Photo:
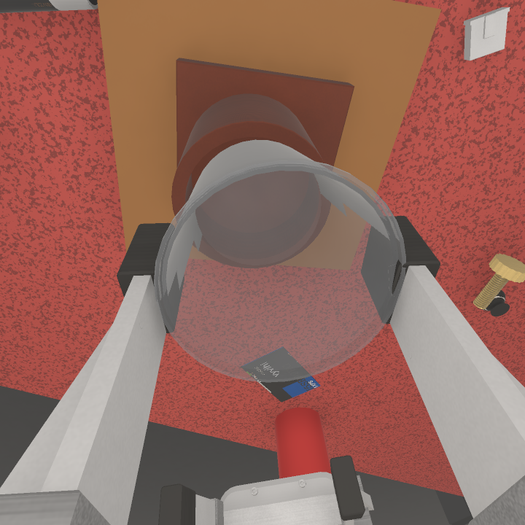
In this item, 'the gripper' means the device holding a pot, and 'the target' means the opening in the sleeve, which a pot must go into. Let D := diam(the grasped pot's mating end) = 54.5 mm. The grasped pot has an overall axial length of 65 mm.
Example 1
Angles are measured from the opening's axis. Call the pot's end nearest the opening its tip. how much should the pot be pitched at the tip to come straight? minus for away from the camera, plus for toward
+9°
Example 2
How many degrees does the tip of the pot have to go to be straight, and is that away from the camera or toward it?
9°, toward the camera
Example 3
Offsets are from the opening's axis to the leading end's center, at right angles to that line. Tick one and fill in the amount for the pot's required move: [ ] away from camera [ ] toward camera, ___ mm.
Away from camera, 3.9 mm
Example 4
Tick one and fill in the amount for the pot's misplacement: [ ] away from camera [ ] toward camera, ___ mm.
Toward camera, 3.9 mm
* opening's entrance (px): [252, 205]
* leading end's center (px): [259, 208]
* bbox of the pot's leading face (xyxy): [193, 139, 322, 266]
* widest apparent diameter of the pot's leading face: 131 px
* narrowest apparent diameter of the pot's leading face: 125 px
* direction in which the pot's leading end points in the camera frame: [-0.10, -0.45, 0.89]
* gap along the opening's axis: 11.4 mm
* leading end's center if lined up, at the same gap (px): [253, 217]
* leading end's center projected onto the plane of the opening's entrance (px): [257, 196]
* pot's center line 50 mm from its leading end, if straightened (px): [267, 284]
